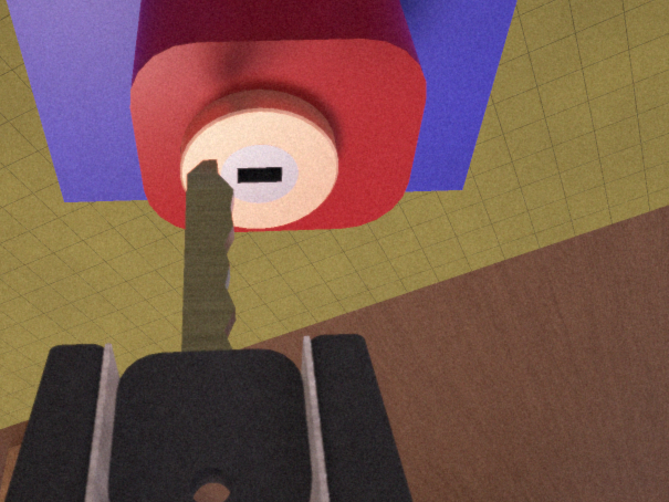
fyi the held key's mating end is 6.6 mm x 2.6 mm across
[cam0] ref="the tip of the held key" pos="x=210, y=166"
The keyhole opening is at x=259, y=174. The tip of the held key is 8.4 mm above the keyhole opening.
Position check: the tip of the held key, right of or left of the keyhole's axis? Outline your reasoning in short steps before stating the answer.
Tip at x=210, y=166, keyhole at x=259, y=174
Gap along the axis ≈ 8.4 mm
Pushed straight in, it lands at x=210, y=129
Its miss has a component of 47.5 px left
Scale that way ≈ 6.39 px/mm
Offset = 47.5 / 6.39 = 7.4 mm
Answer: left
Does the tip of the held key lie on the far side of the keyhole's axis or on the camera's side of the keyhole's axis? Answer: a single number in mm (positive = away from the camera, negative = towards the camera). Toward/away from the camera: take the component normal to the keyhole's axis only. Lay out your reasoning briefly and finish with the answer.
Tip at x=210, y=166, keyhole at x=259, y=174
Gap along the axis ≈ 8.4 mm
Pushed straight in, it lands at x=210, y=129
Its miss has a component of 46.9 px towards the camera
Scale that way ≈ 4.96 px/mm
Offset = 46.9 / 4.96 = 9.5 mm
Answer: -9.5
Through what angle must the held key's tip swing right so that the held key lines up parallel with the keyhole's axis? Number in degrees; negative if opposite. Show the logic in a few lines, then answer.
Tip at x=210, y=166
30 mm back along its center line: x=211, y=336
If it were straight, that would be at x=211, y=336
The difference has a component of 0.0 px left
At about 8.54 px/mm, that's 0.0 / 8.54 = 0.0 mm
Its rear end leans asin(0.0 / 30) = 0° that way
Answer: 0
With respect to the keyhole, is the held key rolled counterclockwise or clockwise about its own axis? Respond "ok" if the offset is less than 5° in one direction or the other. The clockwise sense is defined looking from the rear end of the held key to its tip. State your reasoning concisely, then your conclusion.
Across its tip, its midline runs from x=203, y=166 to x=217, y=166
Matched to the keyhole, that would run from x=203, y=166 to x=217, y=166
So it's rolled about 0°
Answer: ok
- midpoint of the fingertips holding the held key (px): x=211, y=378
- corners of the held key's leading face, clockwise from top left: x=203, y=159, x=217, y=159, x=217, y=172, x=204, y=173
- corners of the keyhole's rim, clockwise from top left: x=236, y=167, x=282, y=166, x=282, y=181, x=237, y=183
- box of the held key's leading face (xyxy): [203, 159, 217, 173]
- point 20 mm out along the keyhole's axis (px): x=266, y=268
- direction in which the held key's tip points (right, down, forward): [-0.05, -0.76, 0.64]
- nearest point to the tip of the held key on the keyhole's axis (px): x=262, y=211
